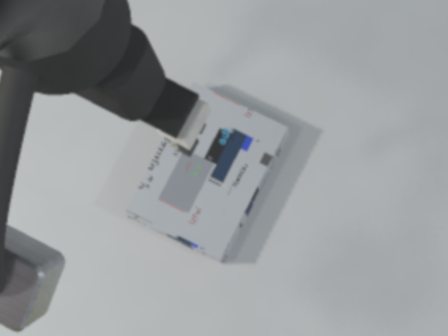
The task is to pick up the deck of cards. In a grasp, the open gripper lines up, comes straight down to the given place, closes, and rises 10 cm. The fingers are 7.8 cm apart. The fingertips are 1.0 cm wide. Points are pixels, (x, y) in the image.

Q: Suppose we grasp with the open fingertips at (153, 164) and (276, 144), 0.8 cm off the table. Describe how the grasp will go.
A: A finger hits the deck of cards on the way in.
